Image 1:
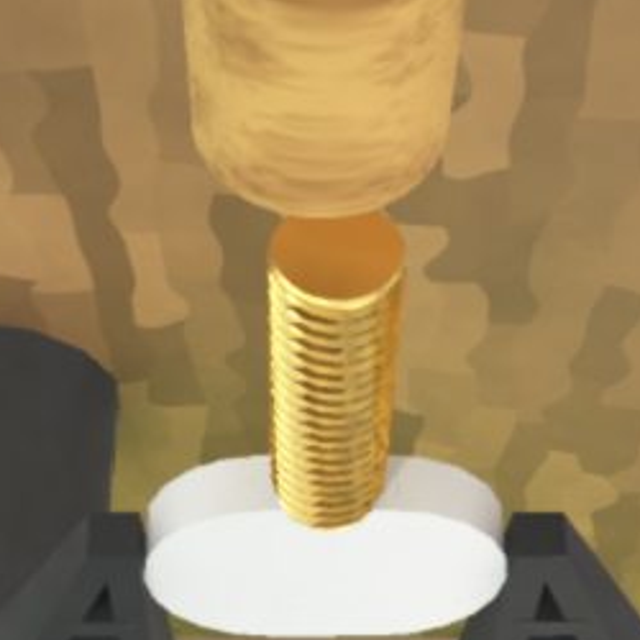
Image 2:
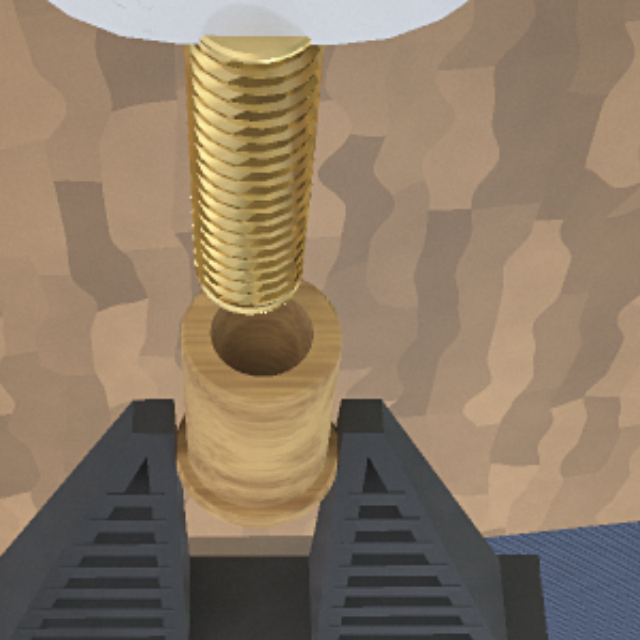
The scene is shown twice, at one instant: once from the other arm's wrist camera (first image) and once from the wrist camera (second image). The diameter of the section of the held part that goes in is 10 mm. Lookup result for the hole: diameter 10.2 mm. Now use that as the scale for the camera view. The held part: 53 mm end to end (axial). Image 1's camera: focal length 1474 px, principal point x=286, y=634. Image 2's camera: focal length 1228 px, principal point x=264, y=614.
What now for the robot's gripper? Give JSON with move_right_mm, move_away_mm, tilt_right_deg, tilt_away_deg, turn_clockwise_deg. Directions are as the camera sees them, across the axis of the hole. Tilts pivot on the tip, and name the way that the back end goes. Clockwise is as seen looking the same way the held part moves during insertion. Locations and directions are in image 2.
{"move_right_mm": 1.4, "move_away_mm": 1.2, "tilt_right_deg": 0, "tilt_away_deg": 3, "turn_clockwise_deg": 0}
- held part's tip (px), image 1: x=337, y=249
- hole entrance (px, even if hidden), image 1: x=319, y=121
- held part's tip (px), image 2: x=249, y=270
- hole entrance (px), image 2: x=261, y=332
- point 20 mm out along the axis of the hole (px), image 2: x=267, y=192
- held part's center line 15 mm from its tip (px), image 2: x=251, y=156
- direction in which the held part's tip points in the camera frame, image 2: [-0.03, 0.34, 0.94]
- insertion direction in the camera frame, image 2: [-0.03, 0.38, 0.92]
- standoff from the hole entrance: 11.1 mm
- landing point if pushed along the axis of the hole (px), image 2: x=247, y=342
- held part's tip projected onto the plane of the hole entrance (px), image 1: x=342, y=134
